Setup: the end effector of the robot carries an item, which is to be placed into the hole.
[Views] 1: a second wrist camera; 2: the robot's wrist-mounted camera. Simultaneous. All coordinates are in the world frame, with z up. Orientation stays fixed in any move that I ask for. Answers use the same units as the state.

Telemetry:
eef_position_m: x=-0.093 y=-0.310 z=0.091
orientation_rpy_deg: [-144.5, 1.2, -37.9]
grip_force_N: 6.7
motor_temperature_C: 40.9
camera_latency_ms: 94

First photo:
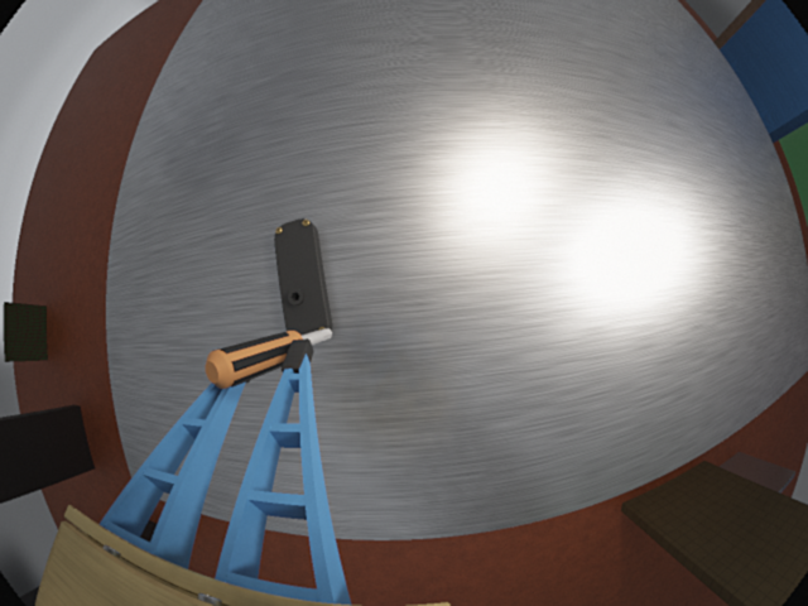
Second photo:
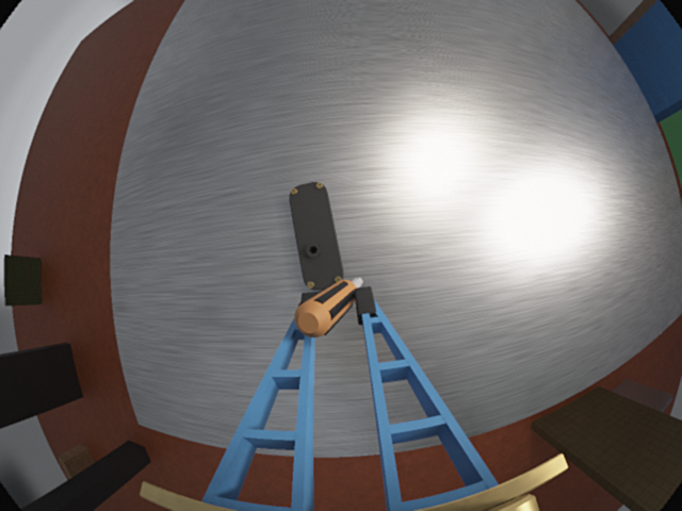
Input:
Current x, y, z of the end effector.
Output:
x=-0.093 y=-0.310 z=0.091
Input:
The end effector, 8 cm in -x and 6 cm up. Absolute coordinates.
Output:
x=-0.173 y=-0.310 z=0.151
